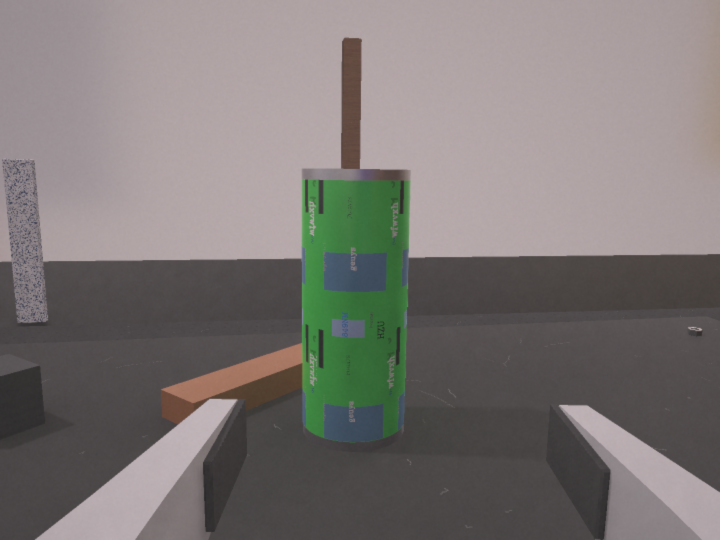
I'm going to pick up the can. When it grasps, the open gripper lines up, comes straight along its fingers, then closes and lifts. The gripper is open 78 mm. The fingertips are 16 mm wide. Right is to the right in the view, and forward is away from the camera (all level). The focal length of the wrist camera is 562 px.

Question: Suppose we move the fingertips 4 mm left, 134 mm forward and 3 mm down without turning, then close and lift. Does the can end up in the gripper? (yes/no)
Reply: yes

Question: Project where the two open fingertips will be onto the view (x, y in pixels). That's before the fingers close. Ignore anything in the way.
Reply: [292, 312] and [450, 314]

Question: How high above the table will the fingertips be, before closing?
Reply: 64 mm

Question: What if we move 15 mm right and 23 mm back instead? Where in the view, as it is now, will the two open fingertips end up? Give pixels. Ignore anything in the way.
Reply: [294, 473] and [650, 480]

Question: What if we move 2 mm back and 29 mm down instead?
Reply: [247, 533] and [542, 538]

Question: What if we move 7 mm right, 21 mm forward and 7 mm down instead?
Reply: [286, 417] and [547, 421]

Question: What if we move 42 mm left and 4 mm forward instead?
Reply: [92, 418] and [384, 423]

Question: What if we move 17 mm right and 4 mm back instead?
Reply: [310, 434] and [620, 440]
